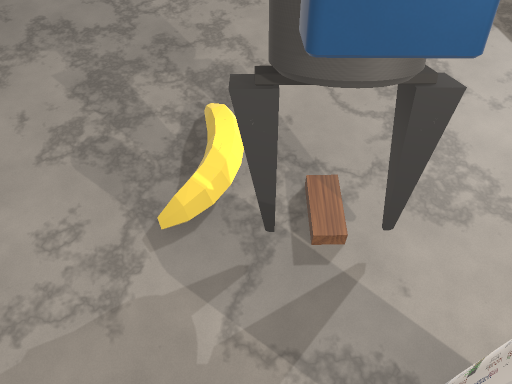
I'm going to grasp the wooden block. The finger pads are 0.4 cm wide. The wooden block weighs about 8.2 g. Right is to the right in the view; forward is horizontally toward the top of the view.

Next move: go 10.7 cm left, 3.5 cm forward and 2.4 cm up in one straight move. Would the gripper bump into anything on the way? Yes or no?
No
